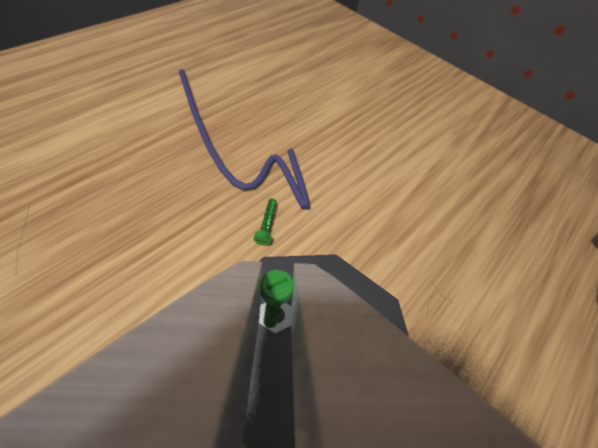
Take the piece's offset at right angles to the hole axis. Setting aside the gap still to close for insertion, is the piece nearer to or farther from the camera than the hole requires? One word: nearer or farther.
nearer
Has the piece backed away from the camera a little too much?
No
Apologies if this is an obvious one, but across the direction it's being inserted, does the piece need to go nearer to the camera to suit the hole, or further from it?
further
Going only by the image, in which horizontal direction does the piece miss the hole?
Leftward
